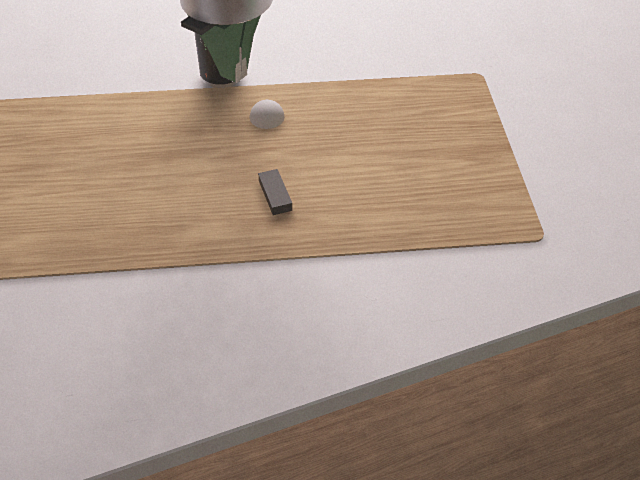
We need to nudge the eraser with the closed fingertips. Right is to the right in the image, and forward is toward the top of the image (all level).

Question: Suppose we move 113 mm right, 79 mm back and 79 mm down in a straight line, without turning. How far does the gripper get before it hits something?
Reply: All the way
